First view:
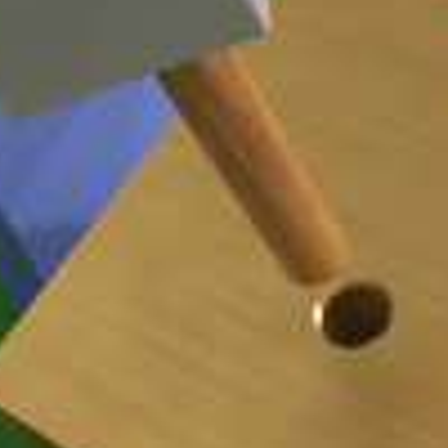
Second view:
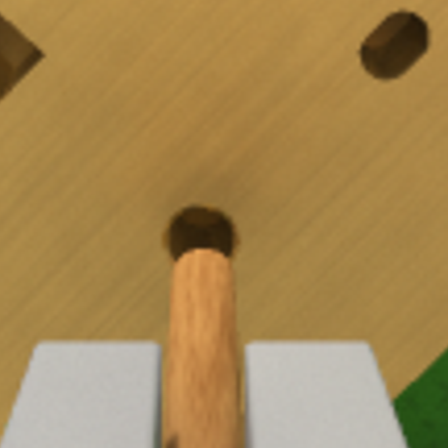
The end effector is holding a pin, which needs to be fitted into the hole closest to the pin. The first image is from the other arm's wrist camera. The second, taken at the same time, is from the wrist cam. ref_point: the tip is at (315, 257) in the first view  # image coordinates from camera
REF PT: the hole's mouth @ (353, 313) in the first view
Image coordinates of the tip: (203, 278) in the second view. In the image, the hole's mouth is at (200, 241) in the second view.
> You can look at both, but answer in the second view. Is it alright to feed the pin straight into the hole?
Yes. It's lined up and straight, so push it straight in.
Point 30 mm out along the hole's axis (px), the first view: (243, 133)
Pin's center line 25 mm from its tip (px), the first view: (213, 94)
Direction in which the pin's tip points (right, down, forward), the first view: [0.47, 0.48, 0.74]
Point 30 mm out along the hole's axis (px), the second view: (197, 347)
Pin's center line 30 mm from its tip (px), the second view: (203, 400)
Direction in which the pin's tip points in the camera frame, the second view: [0.00, -0.22, 0.98]
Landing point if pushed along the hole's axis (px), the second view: (204, 243)
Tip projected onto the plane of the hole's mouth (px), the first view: (351, 316)

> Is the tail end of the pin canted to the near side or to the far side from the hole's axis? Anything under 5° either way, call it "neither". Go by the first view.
neither
